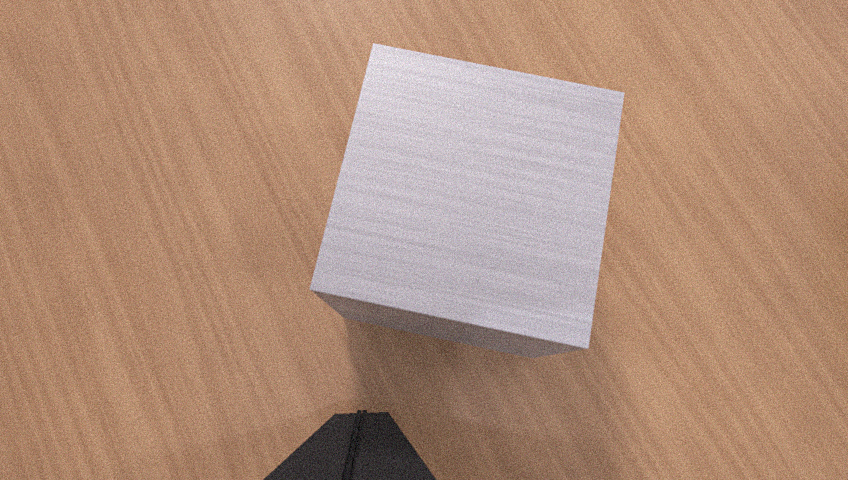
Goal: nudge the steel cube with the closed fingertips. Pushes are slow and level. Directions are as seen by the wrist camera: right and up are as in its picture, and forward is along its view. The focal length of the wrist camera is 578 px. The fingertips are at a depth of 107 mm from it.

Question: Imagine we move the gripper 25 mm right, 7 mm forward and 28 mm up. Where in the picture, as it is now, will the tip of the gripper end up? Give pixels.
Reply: (493, 279)

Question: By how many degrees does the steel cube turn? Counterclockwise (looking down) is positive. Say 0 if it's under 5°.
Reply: 25
